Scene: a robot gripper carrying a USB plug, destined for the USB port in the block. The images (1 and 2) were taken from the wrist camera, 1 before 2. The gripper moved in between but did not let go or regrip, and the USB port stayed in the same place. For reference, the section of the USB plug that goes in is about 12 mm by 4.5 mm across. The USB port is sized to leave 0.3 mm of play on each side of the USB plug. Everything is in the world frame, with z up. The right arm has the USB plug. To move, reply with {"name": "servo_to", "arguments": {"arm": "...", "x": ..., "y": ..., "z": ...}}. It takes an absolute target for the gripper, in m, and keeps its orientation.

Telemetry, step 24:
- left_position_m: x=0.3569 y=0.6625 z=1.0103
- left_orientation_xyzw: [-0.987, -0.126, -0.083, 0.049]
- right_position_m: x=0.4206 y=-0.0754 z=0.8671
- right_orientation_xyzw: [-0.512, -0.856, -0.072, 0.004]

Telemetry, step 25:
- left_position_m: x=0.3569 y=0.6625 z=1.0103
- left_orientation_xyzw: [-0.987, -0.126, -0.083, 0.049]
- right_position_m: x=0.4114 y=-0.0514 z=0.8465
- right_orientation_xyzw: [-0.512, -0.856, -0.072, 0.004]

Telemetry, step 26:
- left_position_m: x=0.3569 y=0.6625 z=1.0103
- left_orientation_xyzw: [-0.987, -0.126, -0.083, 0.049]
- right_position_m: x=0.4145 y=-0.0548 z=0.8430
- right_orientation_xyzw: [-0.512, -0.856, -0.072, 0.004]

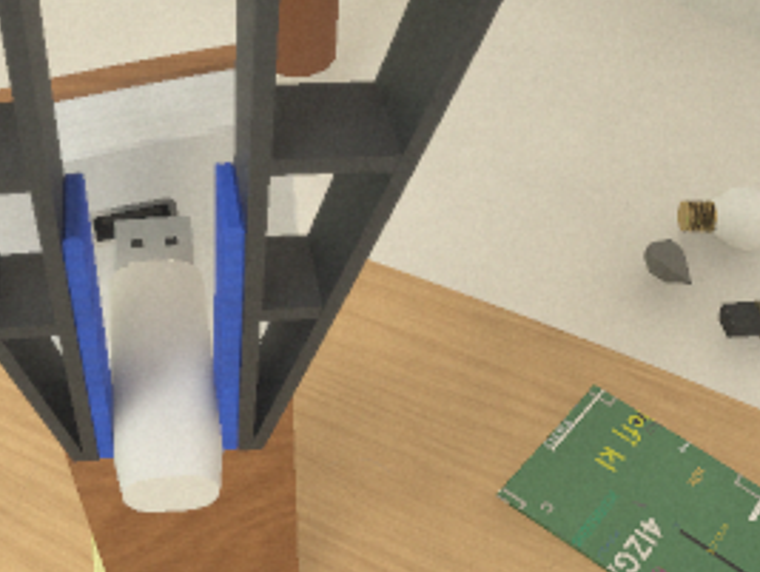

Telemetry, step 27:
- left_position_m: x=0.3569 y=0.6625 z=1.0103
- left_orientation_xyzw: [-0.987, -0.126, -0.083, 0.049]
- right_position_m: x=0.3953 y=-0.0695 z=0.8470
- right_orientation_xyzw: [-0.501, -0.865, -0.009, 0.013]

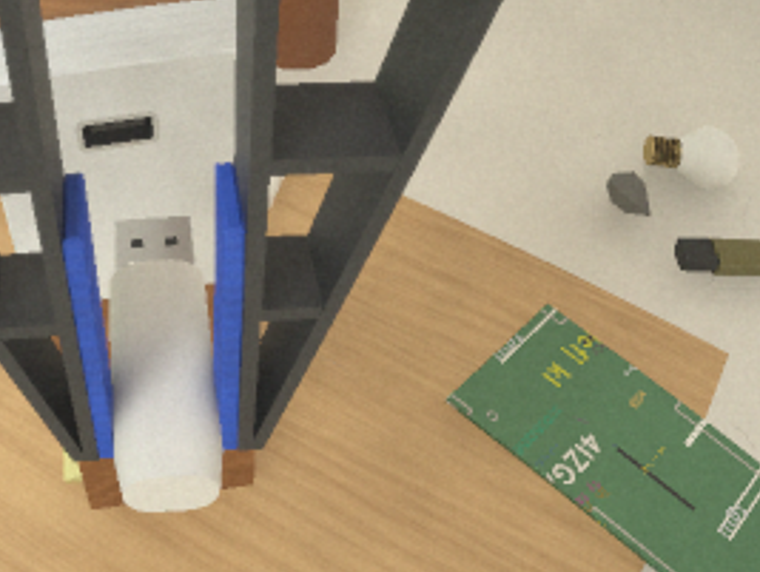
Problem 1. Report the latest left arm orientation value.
[-0.987, -0.126, -0.083, 0.049]
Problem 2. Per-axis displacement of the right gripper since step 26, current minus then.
x=-0.0192 y=-0.0147 z=0.0040
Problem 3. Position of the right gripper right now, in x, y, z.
x=0.3953 y=-0.0695 z=0.8470
